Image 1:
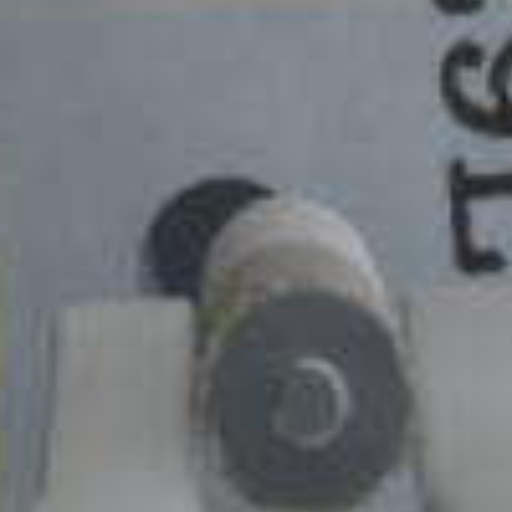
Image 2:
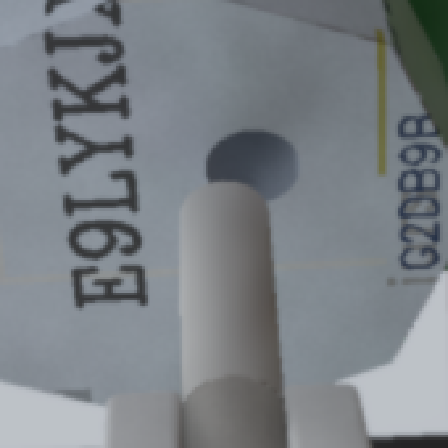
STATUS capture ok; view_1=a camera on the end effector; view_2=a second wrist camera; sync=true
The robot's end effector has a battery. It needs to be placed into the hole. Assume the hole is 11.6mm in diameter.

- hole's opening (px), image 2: (252, 167)
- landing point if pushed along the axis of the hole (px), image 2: (221, 167)
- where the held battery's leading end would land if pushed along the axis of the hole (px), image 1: (287, 277)
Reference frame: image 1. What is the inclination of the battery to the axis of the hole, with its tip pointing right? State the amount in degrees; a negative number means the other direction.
-1
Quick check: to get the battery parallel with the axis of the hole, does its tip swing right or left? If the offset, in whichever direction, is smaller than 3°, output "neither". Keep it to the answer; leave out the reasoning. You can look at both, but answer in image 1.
neither
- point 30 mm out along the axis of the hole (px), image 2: (271, 371)
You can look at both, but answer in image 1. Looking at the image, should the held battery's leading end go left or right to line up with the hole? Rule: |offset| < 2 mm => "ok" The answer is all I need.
left
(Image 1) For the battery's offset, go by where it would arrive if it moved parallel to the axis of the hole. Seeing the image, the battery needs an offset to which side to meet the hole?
The left
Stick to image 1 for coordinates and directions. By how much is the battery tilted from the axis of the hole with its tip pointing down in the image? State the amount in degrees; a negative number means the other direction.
-1
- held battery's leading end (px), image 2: (224, 213)
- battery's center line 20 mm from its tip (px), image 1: (295, 332)
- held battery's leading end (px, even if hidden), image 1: (288, 289)
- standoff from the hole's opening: 7.6 mm
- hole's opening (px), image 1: (228, 276)
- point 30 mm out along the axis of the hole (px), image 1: (220, 332)
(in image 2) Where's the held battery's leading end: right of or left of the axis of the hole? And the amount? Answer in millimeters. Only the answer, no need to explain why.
3.8 mm left
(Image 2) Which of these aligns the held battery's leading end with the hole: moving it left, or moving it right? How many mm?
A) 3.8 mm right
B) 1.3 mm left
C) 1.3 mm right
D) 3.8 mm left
A
